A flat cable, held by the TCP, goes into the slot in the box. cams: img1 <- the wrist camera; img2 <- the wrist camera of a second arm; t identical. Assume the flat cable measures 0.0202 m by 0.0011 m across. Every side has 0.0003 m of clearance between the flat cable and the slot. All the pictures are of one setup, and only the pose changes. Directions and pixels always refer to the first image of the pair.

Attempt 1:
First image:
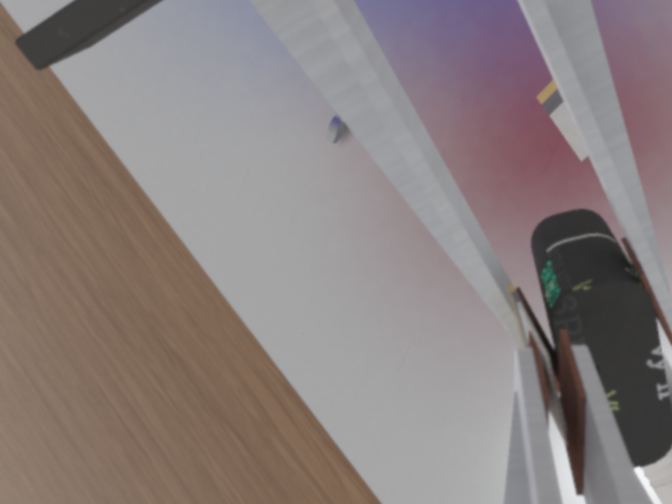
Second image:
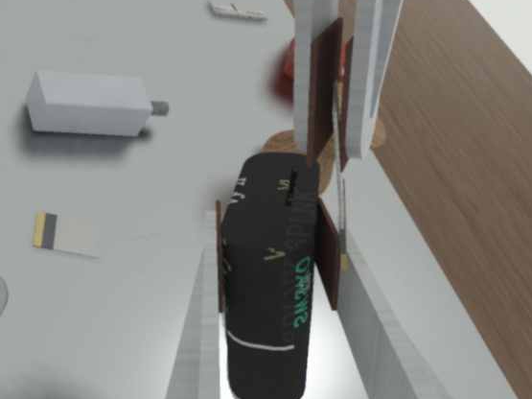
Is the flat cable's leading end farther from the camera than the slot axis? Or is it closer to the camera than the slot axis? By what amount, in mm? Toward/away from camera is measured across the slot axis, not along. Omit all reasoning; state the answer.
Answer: Closer, 23.9 mm

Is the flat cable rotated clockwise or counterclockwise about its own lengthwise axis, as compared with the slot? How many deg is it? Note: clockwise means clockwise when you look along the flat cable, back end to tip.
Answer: Counterclockwise, 1°
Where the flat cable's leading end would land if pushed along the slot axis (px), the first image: (520, 326)

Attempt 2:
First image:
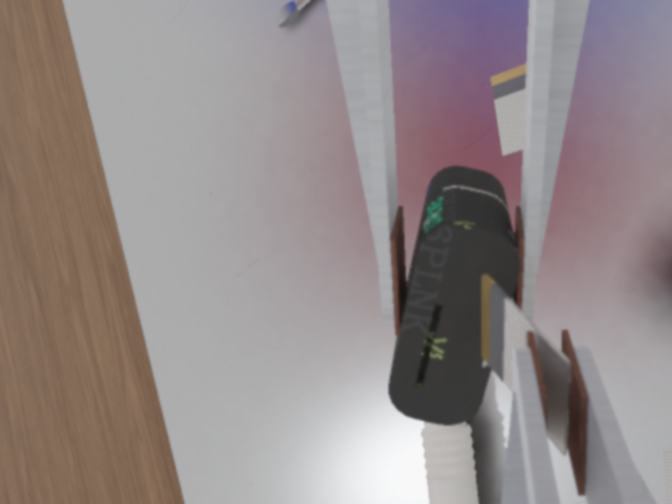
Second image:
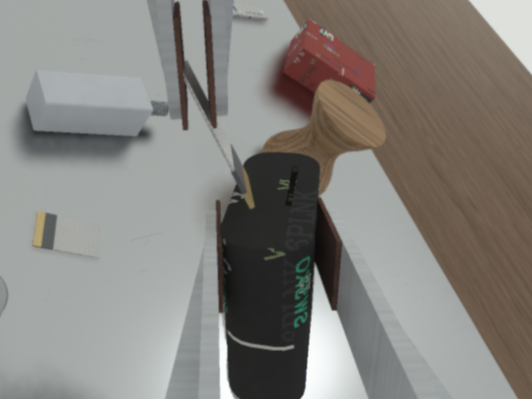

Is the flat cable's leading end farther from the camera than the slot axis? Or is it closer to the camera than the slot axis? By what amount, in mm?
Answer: Closer, 9.4 mm

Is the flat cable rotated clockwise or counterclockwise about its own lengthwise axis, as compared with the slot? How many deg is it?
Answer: Counterclockwise, 16°
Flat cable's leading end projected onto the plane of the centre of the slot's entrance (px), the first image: (483, 308)

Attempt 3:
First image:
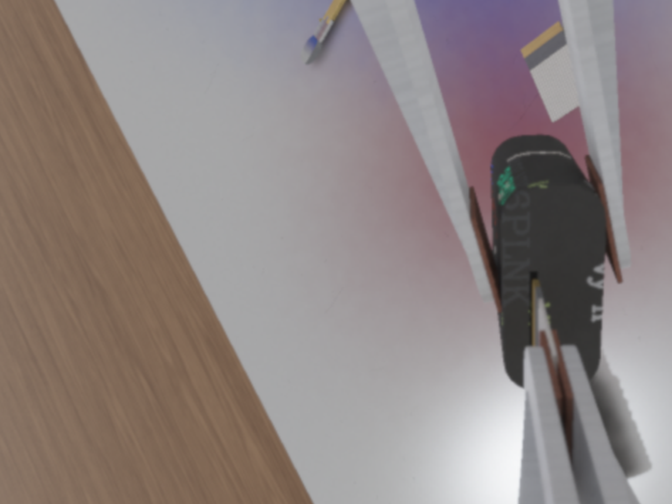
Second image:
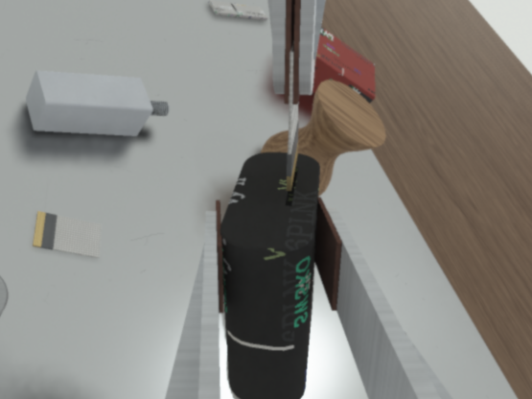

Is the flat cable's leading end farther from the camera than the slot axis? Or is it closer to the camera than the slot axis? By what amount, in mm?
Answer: 0.0 mm

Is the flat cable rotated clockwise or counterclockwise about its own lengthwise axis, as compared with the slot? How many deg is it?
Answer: 0°
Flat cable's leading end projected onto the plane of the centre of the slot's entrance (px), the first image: (533, 316)

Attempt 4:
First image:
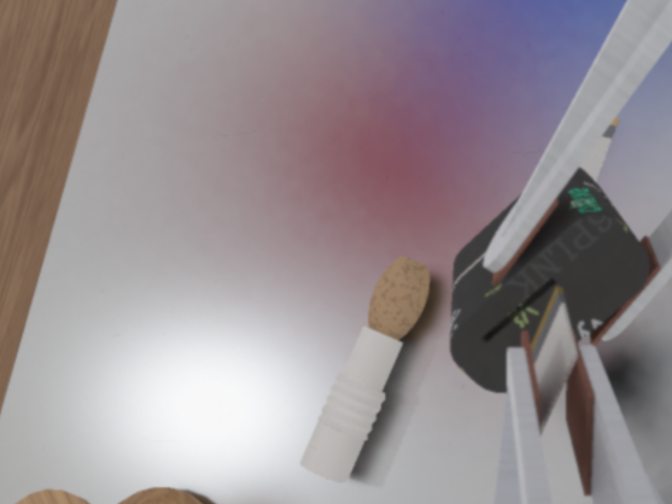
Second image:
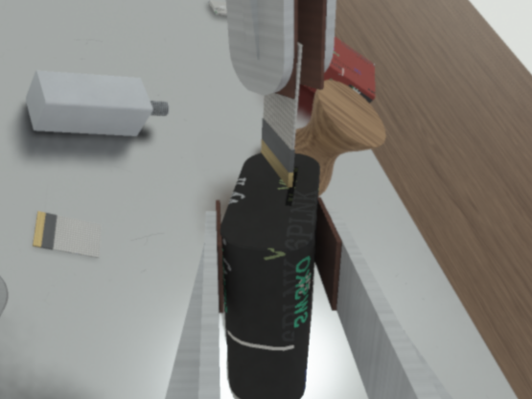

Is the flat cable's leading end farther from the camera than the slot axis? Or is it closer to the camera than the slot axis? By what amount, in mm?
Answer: Farther, 2.4 mm

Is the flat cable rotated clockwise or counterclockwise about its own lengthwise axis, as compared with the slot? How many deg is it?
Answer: Counterclockwise, 27°
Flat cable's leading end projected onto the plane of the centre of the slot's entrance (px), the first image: (538, 317)
